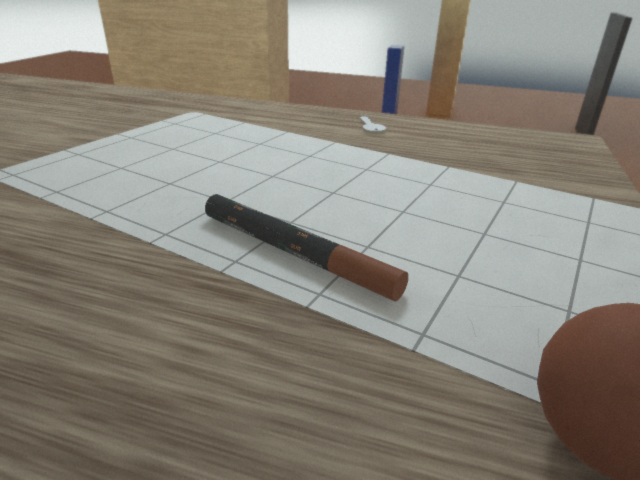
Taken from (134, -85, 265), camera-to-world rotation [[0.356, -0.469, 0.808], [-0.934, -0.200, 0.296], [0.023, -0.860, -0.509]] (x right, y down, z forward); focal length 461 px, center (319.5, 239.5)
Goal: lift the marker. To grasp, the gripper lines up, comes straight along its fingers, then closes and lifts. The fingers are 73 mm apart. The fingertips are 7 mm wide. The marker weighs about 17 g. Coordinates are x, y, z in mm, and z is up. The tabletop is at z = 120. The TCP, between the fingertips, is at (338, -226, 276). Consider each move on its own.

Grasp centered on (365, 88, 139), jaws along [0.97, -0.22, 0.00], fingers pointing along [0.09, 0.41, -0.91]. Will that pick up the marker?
No

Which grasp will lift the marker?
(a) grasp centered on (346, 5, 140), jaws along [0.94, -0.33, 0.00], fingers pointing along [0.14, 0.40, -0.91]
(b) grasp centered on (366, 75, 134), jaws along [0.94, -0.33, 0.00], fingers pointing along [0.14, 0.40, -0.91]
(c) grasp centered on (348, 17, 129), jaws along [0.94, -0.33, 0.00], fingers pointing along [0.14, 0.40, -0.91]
(c)

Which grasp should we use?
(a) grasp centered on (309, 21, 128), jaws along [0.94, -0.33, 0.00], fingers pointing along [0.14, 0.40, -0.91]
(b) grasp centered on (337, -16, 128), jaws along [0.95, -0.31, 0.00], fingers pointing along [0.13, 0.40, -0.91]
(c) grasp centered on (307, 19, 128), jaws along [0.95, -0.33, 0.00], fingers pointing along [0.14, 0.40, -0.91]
(b)

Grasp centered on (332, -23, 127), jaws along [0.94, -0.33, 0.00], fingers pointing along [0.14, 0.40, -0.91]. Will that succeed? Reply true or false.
true

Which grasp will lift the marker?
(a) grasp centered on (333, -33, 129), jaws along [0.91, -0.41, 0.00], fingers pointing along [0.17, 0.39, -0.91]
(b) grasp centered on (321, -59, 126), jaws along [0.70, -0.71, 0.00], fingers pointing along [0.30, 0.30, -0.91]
(a)

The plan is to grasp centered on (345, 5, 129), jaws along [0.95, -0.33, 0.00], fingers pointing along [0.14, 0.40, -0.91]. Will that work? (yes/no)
yes

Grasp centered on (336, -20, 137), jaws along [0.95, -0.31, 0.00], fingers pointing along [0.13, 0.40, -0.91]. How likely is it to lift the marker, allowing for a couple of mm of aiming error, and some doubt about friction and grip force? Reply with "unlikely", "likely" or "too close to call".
unlikely
